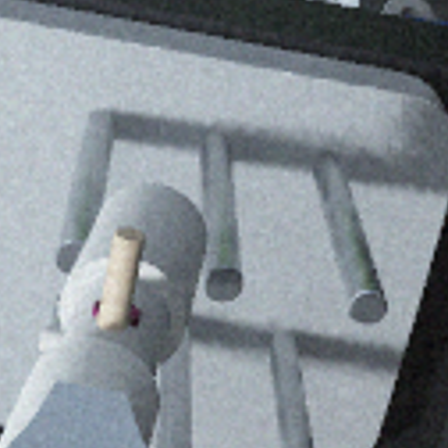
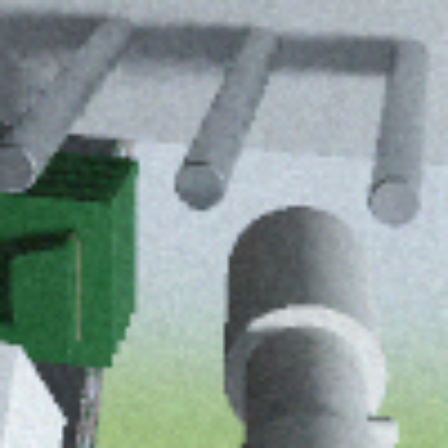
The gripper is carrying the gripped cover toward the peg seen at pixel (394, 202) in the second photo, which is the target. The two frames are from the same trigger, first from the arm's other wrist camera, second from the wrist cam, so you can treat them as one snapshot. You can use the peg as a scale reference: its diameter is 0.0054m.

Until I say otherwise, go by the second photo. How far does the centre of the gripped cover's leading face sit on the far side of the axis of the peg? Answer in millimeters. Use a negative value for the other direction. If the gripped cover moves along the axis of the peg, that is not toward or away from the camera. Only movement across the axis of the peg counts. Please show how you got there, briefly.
The second photo: leading end at (298, 270), peg at (394, 202)
The first photo: leading end at (151, 234), peg at (74, 258)
Let g be the gap along the axis, d the offset away from the second photo's camera, and s the offset to the right in the second photo
s ≈ -8.5 mm
In the second photo it looks 7.8 mm out along the axis: 0.37 g + 0.93 d + 0.07 s = 7.8
In the first photo it looks -4.9 mm out along the axis: 0.45 g - 0.89 d - 0.08 s = -4.9
Solving: g = 3.1 mm, d = 7.8 mm
Answer: 7.8
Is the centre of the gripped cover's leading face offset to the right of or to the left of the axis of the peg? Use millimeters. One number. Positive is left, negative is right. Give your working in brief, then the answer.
Leading end at (298, 270), peg at (394, 202)
Gap along the axis ≈ 3.2 mm
Pushed straight on, it lands at (301, 257)
Its miss has a component of 82.7 px left
Scale that way ≈ 9.77 px/mm
Offset = 82.7 / 9.77 = 8.5 mm
Answer: 8.5
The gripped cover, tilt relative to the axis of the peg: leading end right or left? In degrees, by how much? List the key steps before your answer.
Leading end at (298, 270)
30 mm back along its center line: (307, 420)
If it were straight, that would be at (264, 416)
The difference has a component of 42.7 px right
At about 12.01 px/mm, that's 42.7 / 12.01 = 3.6 mm
Its rear end leans asin(3.6 / 30) = 7° that way, so its leading end points left
Answer: Left, 7°
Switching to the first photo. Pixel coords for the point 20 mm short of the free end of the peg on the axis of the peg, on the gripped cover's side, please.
(60, 333)
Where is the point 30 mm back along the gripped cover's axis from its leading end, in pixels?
(111, 347)
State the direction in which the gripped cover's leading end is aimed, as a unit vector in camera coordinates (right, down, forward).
[0.09, -0.24, 0.97]
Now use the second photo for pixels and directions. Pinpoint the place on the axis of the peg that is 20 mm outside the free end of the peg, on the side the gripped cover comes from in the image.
(386, 285)
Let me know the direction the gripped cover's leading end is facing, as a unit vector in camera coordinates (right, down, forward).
[-0.14, -0.28, 0.95]
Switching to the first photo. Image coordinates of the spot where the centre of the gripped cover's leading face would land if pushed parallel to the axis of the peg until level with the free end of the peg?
(152, 224)
